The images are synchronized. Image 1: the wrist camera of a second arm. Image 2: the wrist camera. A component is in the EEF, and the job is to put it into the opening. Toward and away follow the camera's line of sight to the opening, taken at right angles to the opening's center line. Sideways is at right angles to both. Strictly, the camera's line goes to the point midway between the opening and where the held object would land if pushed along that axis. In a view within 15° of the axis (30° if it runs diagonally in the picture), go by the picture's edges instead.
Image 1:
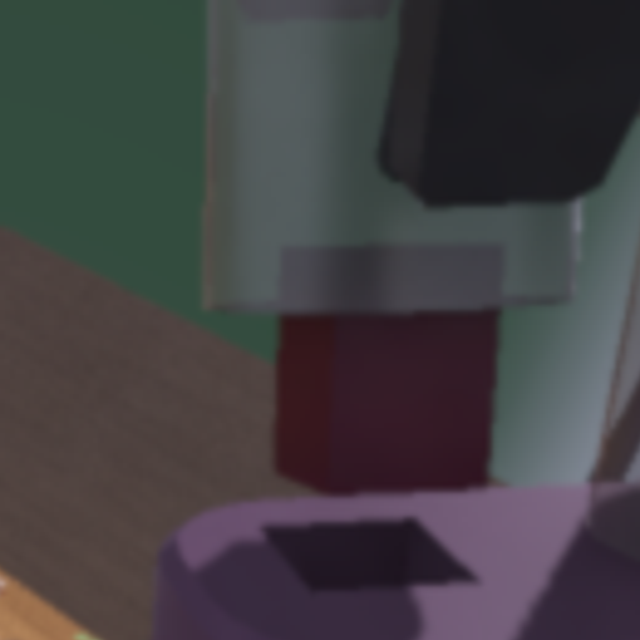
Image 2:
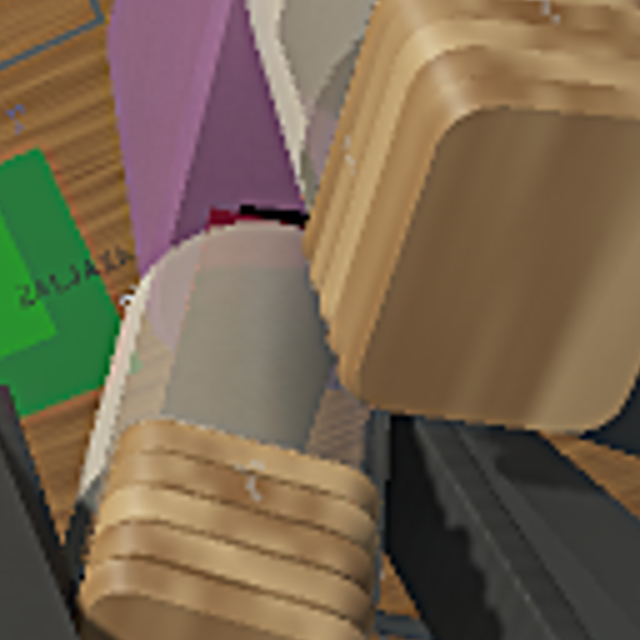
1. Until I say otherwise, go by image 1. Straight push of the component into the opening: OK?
No. Swing the component's back end 5° right and 12° to the near side, pivoting on its tip. Move the component 3 mm to the near side. Then push it straight in.
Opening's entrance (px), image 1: (365, 553)
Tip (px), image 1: (376, 482)
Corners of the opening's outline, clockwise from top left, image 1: (257, 525), (414, 517), (482, 582), (311, 592)
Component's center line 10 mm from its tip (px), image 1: (385, 294)
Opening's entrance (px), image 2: (293, 267)
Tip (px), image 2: (264, 273)
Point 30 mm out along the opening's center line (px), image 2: (378, 576)
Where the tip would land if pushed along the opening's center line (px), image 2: (258, 248)
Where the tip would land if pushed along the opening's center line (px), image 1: (369, 533)

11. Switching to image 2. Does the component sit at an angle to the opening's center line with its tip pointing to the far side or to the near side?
Far side

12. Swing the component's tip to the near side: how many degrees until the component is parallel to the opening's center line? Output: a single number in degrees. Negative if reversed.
5

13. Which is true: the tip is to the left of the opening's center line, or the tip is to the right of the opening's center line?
Left
